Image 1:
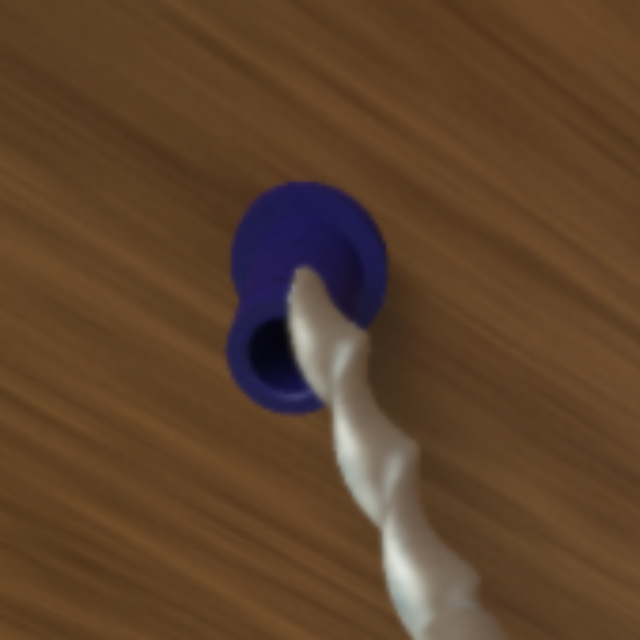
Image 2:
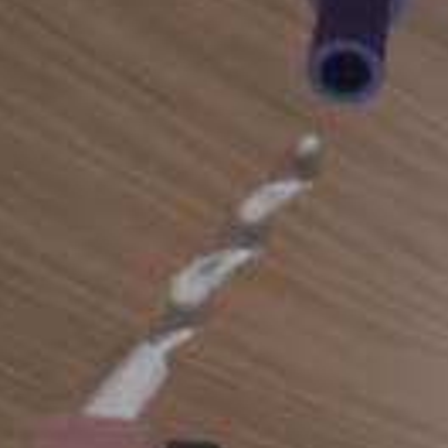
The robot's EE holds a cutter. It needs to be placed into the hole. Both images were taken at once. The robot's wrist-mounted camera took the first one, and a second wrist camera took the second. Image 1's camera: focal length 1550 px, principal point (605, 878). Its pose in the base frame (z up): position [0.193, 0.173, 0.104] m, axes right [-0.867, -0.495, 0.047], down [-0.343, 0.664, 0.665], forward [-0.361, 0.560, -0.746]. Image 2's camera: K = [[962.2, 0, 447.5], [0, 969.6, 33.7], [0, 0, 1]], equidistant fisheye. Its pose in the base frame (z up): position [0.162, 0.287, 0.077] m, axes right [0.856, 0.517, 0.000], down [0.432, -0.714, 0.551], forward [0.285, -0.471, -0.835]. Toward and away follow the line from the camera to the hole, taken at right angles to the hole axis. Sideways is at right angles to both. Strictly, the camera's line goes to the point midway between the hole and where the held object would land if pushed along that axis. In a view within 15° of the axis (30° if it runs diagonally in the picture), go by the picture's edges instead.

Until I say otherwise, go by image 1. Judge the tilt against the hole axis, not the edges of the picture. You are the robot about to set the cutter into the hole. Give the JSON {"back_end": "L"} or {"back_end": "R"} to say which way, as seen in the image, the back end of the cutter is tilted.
{"back_end": "R"}

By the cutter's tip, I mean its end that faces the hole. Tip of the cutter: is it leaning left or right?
Left.

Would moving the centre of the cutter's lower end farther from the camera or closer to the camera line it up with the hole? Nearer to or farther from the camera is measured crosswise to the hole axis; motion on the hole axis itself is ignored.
Farther

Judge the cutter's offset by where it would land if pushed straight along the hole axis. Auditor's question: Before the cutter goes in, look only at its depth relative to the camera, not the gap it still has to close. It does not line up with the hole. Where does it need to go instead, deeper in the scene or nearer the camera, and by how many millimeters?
Deeper in the scene, 7.6 mm

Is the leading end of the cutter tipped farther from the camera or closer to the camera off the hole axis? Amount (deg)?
3° closer
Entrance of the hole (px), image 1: (287, 358)
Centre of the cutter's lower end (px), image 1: (312, 299)
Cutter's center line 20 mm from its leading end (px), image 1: (382, 464)
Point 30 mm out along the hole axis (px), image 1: (235, 558)
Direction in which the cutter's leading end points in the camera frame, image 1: [-0.33, -0.74, 0.58]
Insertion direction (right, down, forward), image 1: [-0.05, -0.66, 0.75]
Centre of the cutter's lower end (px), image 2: (313, 152)
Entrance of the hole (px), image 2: (344, 73)
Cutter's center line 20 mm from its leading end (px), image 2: (233, 249)
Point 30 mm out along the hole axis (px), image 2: (317, 266)
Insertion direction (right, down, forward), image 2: [0.00, -0.55, 0.83]
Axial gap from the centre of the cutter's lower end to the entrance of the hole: 6.1 mm
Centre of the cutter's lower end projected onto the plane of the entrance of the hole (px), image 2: (318, 119)
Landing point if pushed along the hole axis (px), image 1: (320, 267)

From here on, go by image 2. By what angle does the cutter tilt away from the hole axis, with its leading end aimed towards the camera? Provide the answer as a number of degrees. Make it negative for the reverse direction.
-7

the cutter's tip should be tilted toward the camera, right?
yes
